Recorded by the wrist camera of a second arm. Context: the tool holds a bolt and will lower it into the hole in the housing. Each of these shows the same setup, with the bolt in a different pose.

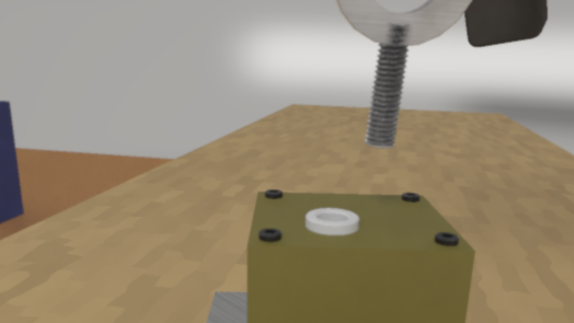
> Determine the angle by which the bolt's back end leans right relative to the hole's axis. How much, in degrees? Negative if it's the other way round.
4

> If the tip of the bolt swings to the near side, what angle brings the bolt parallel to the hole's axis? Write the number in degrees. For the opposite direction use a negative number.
6

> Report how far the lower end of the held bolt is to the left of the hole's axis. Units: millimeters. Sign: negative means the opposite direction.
-11.3

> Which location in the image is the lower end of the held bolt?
[379, 144]

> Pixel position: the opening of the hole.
[332, 215]

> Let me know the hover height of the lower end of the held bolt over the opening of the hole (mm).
20.3 mm

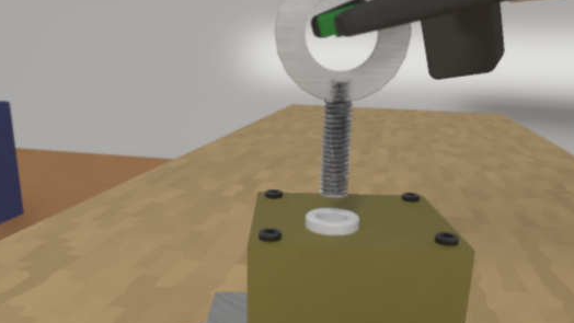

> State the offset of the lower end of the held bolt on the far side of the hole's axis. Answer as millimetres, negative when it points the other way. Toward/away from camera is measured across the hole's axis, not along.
0.0

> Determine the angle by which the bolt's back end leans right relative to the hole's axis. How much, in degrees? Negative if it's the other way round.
0

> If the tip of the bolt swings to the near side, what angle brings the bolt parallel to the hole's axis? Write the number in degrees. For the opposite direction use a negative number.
0

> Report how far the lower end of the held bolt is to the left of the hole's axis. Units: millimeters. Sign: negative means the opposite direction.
0.0

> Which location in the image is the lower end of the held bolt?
[333, 194]

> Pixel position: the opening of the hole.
[332, 215]

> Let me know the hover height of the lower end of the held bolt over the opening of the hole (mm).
6.2 mm

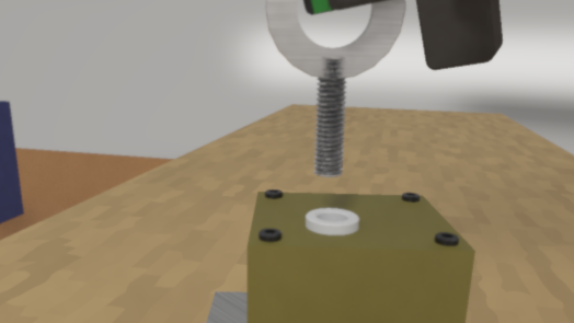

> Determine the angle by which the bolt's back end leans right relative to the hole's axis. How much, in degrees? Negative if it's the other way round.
0

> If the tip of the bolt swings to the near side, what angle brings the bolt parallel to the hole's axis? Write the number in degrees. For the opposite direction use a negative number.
3

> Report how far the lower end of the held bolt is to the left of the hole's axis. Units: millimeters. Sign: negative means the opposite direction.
1.7

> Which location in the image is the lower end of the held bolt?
[328, 173]

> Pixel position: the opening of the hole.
[332, 215]

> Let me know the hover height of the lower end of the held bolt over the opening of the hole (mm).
11.8 mm
